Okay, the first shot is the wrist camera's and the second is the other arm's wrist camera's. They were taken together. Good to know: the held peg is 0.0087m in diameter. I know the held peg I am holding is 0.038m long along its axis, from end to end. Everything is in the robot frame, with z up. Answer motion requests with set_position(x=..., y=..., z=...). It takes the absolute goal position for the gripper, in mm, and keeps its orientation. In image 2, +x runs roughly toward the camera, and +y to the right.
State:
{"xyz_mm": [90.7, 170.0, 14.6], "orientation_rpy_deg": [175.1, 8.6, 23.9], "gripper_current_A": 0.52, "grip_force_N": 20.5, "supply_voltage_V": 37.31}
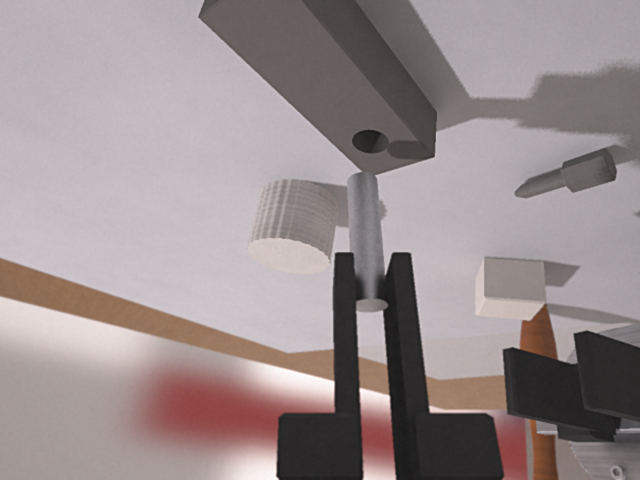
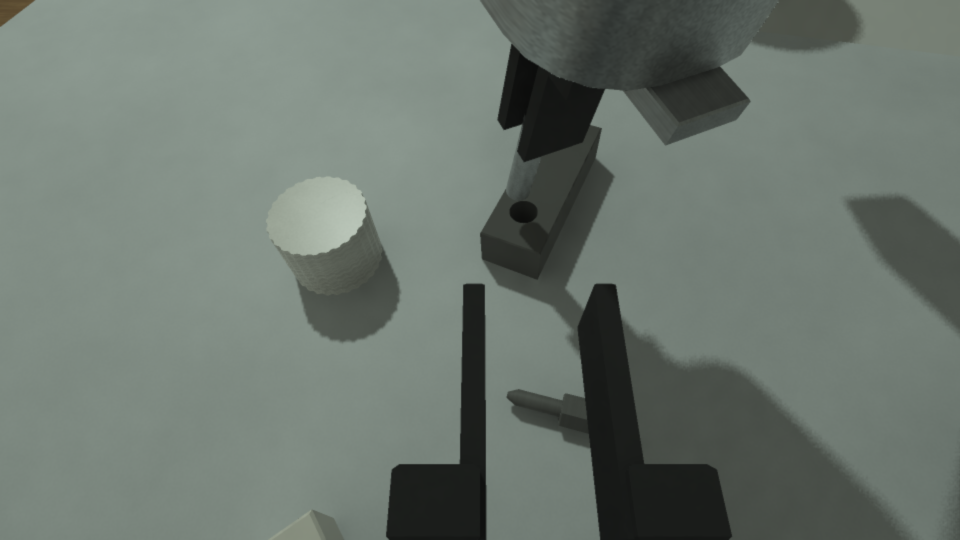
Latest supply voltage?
37.31 V
